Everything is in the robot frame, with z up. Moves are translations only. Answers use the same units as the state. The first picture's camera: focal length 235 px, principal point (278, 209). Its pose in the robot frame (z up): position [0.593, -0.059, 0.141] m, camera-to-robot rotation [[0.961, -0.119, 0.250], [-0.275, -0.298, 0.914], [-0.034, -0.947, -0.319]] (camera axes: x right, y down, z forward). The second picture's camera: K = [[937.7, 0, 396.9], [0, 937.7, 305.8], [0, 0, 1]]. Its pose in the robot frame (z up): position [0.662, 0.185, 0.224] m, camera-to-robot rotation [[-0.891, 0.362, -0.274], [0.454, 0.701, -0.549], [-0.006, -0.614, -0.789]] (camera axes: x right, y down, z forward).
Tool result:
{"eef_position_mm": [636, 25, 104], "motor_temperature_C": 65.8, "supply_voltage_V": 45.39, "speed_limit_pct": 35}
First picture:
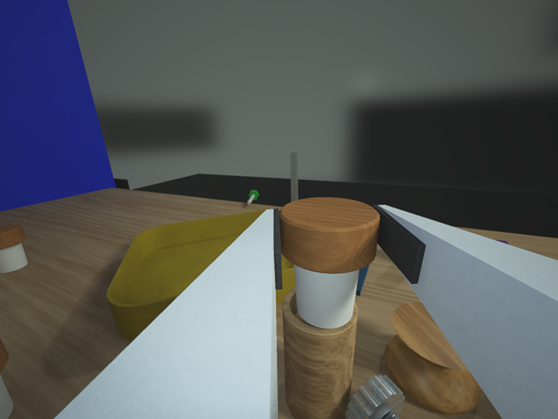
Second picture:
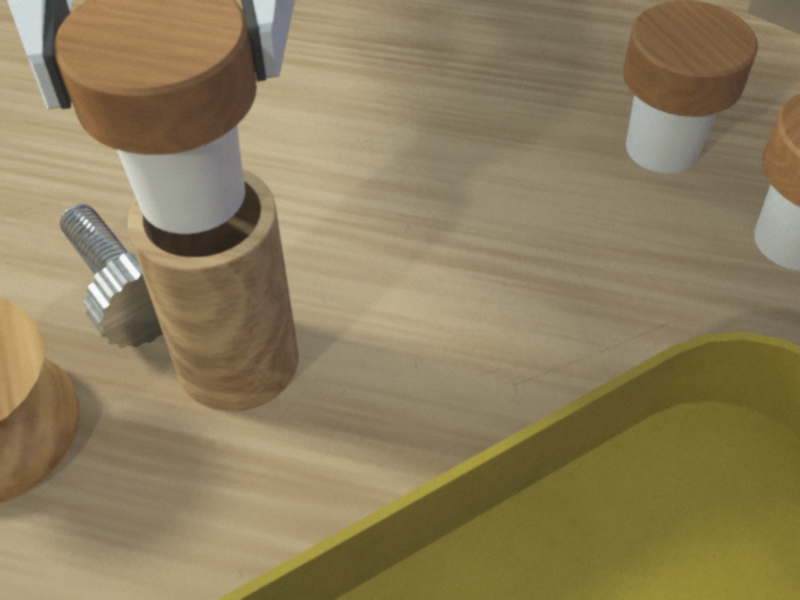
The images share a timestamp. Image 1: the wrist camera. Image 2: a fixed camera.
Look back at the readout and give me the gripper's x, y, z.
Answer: [636, 25, 104]

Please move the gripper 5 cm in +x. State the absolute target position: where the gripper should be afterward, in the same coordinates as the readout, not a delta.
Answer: [686, 25, 104]
